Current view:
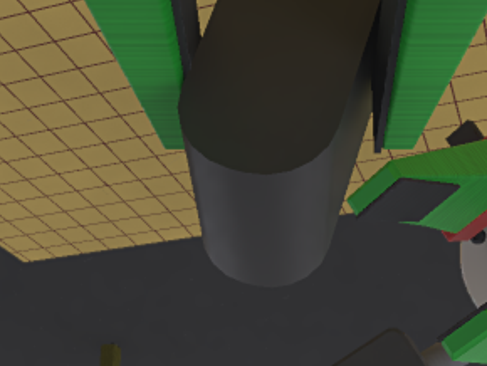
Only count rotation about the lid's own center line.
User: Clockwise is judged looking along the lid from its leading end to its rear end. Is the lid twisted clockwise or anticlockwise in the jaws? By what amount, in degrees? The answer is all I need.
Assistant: Anticlockwise, 17°
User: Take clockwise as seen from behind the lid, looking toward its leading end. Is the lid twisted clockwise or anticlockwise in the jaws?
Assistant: Clockwise
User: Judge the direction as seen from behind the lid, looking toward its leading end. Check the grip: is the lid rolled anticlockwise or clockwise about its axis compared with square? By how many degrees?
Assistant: Clockwise, 17°
